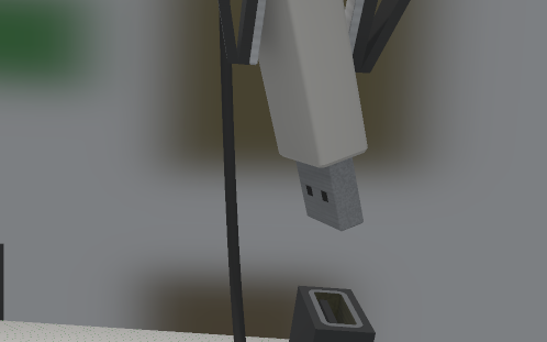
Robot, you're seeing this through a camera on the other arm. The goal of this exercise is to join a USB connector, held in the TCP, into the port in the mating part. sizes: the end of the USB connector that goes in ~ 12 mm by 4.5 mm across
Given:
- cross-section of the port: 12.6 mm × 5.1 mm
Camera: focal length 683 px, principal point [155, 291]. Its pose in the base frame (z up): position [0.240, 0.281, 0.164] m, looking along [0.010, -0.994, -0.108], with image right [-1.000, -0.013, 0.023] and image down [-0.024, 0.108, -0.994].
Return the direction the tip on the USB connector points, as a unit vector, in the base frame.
[-0.30, -0.29, -0.91]

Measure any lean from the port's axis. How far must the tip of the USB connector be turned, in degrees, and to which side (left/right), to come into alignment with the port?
19 degrees, left

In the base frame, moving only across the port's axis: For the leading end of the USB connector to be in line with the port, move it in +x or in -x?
-x

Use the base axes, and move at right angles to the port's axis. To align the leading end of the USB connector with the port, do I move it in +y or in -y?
+y

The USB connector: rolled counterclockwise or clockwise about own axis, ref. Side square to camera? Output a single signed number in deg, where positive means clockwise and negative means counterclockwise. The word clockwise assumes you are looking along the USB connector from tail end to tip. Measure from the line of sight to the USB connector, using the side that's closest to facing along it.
-26

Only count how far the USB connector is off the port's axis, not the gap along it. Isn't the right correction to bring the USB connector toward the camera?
Yes

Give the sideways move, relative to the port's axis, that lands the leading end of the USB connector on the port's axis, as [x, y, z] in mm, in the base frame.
[-1.4, 4.8, -1.7]

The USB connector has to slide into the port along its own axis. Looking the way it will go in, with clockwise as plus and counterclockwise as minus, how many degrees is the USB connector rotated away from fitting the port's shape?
-18°

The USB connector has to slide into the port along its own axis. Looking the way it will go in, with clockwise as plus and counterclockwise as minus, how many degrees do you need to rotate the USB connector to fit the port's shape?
+18°

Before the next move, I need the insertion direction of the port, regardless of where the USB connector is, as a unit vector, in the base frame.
[0.05, -0.32, -0.95]

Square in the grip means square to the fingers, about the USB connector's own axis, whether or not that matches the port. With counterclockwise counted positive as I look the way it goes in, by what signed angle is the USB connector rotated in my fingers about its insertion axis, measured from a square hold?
18°

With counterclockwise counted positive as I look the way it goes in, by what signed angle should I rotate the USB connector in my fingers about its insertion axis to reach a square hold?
-18°

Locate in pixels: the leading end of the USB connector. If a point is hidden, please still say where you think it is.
[334, 219]

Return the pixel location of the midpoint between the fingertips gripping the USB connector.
[296, 63]

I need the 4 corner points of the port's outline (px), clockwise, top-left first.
[313, 291], [341, 293], [357, 325], [327, 323]

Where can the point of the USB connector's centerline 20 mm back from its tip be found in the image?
[312, 106]

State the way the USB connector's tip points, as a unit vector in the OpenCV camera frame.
[0.28, 0.88, 0.39]

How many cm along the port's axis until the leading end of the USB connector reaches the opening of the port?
1.45 cm

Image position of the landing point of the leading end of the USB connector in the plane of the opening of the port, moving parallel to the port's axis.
[320, 295]
